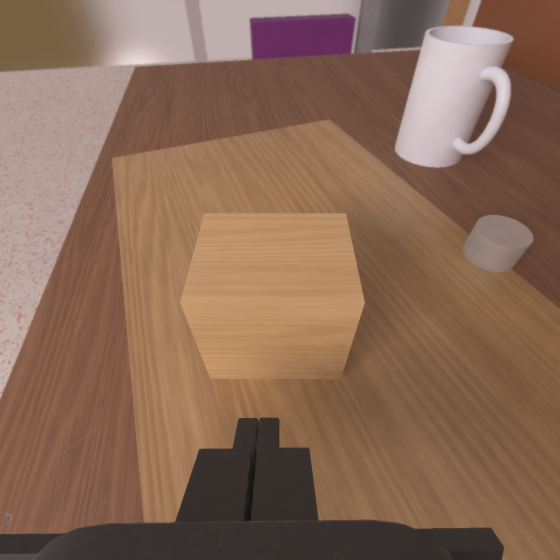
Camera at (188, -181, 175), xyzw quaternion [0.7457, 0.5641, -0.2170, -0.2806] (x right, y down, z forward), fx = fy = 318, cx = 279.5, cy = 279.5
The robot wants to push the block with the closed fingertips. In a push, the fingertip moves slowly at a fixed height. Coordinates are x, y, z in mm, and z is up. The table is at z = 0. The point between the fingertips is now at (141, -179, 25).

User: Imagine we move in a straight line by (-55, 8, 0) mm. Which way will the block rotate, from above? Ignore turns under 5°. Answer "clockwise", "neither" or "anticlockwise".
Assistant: clockwise

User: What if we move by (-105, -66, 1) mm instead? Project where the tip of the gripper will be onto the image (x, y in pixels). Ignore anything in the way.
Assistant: (116, 286)

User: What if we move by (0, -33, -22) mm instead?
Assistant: (195, 461)

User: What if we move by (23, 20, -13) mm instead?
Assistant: (317, 477)

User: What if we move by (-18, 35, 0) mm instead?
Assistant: (317, 370)
